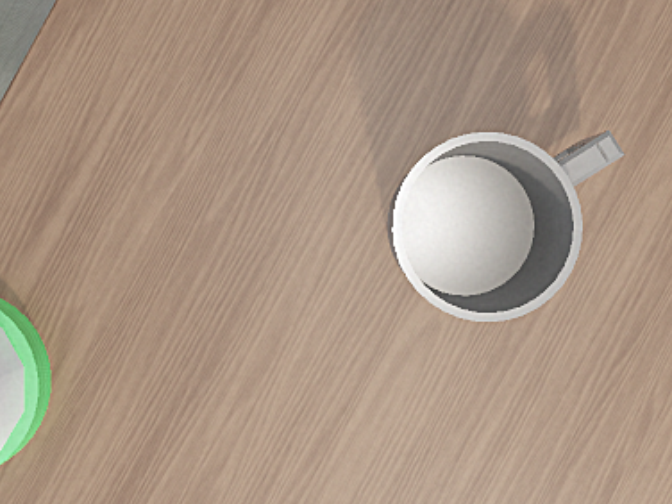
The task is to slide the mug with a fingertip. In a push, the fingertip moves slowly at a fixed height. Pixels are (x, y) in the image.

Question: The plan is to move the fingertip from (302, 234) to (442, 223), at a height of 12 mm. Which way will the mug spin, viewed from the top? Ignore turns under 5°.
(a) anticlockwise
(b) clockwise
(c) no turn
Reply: c
